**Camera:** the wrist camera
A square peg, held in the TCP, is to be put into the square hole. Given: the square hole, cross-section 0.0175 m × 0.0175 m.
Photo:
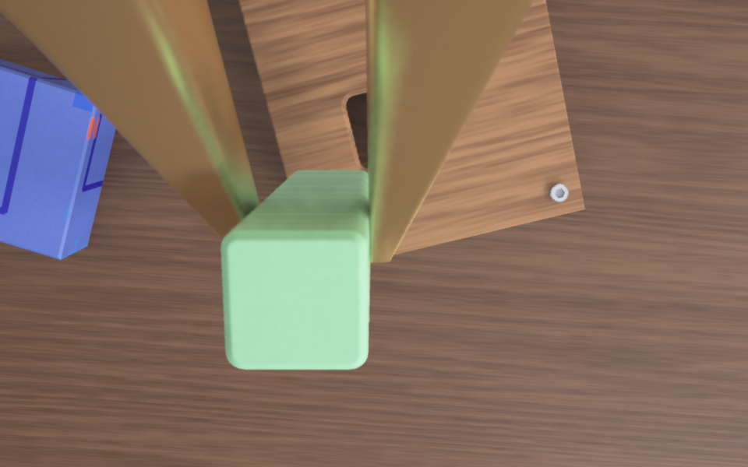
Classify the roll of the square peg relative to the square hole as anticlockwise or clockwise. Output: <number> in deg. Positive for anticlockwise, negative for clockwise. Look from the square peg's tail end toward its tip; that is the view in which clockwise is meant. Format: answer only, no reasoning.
-13.9

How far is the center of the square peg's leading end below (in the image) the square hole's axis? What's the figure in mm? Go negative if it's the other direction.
17.3

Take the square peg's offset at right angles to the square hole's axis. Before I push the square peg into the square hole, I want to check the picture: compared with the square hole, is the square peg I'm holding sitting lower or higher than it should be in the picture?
lower

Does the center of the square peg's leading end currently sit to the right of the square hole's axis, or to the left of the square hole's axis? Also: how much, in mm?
12.8 mm left

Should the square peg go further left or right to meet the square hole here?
right
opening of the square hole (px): x=389, y=126
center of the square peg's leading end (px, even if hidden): x=331, y=209
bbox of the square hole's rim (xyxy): [342, 79, 434, 172]
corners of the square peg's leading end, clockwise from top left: x=295, y=174, x=366, y=174, x=366, y=242, x=297, y=242
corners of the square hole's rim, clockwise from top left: x=342, y=98, x=417, y=79, x=434, y=154, x=361, y=172
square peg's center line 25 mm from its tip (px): x=322, y=230
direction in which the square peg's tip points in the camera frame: [0.00, -0.20, 0.98]
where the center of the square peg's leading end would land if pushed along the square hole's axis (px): x=334, y=200
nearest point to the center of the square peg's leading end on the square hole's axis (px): x=390, y=128
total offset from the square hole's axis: 21.5 mm
